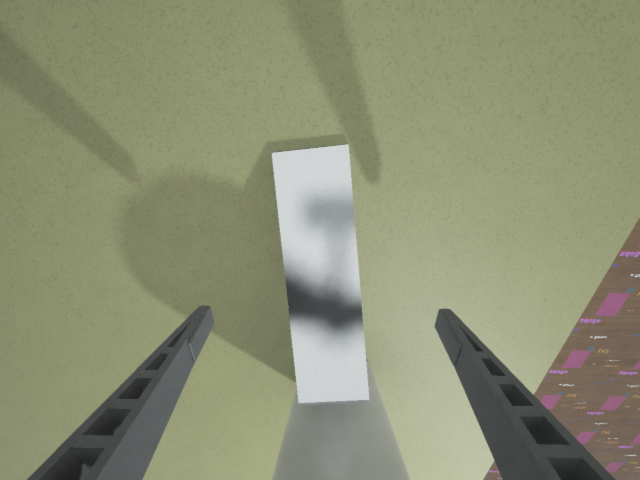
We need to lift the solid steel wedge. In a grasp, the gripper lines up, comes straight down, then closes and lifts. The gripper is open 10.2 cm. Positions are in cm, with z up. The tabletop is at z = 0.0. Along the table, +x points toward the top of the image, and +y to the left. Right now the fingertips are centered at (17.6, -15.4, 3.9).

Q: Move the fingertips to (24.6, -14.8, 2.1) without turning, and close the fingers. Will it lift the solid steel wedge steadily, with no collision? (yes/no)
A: no

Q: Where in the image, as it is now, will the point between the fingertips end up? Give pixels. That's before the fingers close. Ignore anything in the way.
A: (310, 148)

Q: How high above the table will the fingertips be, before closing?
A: 2.1 cm

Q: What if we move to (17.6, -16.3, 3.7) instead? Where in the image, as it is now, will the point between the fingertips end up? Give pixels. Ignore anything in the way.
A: (341, 312)

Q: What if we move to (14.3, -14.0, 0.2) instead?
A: (301, 312)

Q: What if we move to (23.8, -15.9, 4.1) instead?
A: (339, 182)

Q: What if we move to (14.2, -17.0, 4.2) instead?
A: (355, 371)

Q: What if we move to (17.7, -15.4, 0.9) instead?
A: (324, 275)

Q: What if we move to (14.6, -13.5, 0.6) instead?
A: (292, 313)

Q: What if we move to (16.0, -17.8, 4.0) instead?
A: (373, 343)
